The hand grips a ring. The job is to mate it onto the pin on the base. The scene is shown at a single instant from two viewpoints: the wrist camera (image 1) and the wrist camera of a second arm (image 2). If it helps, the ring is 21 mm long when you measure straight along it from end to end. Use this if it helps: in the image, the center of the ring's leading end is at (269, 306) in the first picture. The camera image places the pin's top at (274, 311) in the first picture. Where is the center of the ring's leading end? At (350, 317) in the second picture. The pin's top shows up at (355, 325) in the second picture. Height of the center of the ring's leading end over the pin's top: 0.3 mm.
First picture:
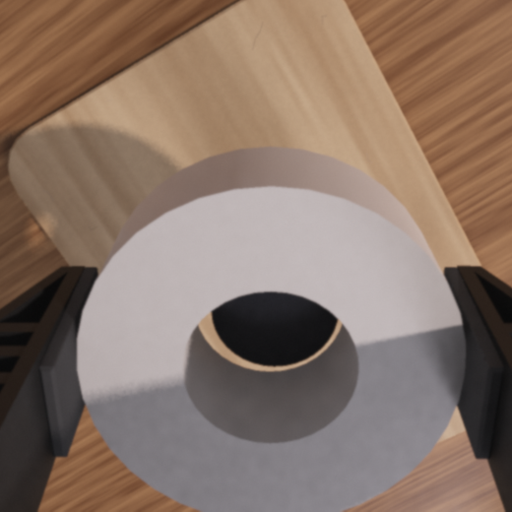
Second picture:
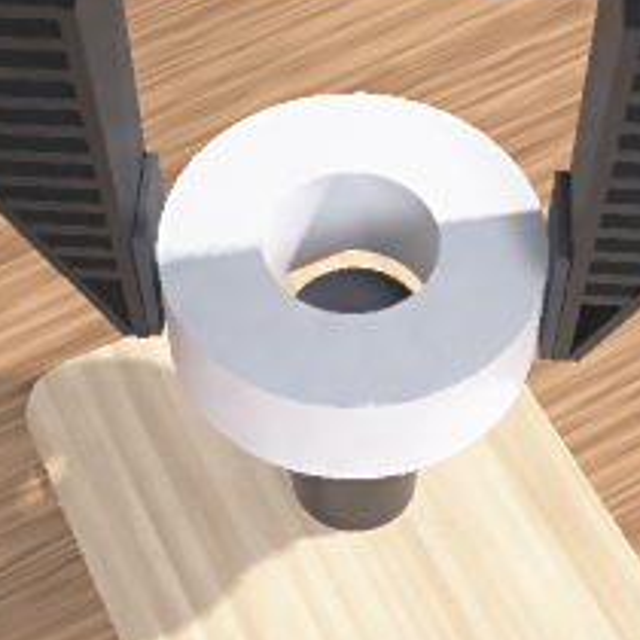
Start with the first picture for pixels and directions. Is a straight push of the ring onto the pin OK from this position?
Yes. It's lined up and straight, so slide it straight on.
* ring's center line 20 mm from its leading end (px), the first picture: (270, 368)
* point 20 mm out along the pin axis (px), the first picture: (275, 374)
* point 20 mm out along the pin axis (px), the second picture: (356, 251)
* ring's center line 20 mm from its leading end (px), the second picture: (351, 243)
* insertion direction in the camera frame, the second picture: [0.06, 0.59, 0.80]
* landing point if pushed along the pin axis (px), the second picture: (350, 318)
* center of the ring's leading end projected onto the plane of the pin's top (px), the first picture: (269, 305)
